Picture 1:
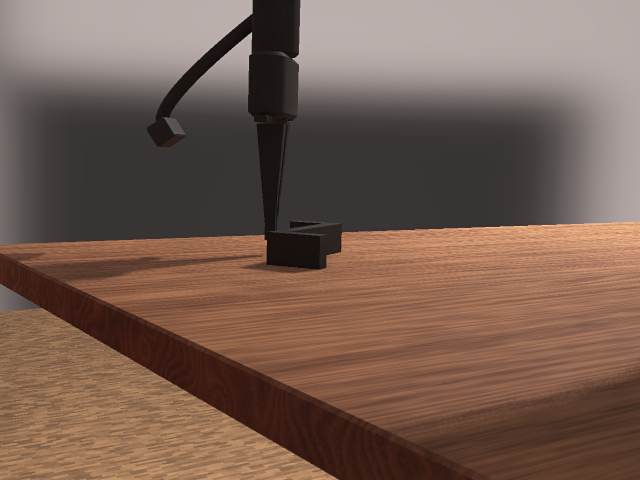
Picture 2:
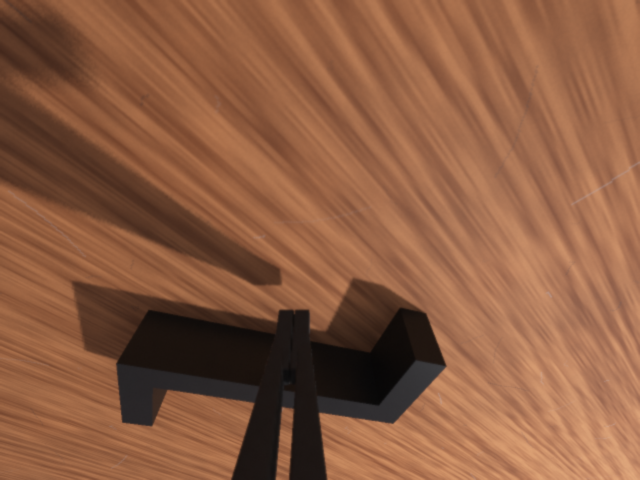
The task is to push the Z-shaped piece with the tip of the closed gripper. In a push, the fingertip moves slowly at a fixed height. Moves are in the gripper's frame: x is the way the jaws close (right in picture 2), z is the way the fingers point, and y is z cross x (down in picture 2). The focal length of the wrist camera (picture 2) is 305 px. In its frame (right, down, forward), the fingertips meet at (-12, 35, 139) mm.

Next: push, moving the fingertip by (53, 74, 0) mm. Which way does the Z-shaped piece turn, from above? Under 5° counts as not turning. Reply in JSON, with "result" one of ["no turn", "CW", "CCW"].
{"result": "CW"}
